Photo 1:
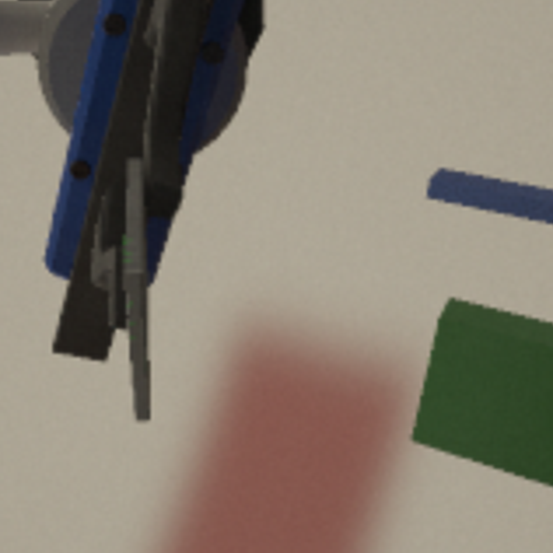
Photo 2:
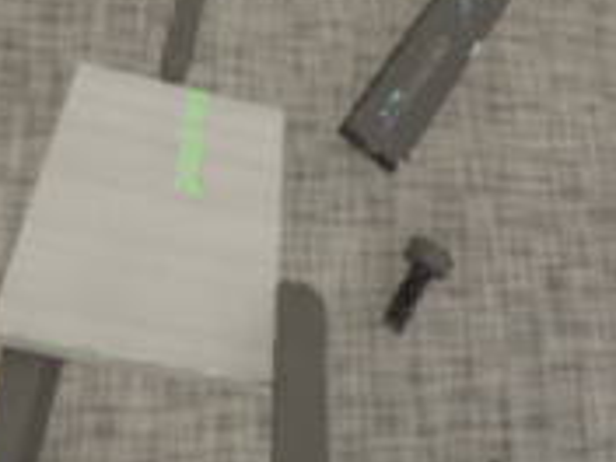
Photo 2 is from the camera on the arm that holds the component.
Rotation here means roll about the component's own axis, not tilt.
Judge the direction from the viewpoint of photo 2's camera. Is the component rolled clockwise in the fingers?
Yes

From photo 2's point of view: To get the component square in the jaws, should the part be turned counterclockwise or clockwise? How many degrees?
17° counterclockwise

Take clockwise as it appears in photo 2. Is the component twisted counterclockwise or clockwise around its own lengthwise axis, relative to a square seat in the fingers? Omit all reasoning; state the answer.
Clockwise

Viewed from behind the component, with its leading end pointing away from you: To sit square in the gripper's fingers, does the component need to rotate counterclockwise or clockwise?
Counterclockwise
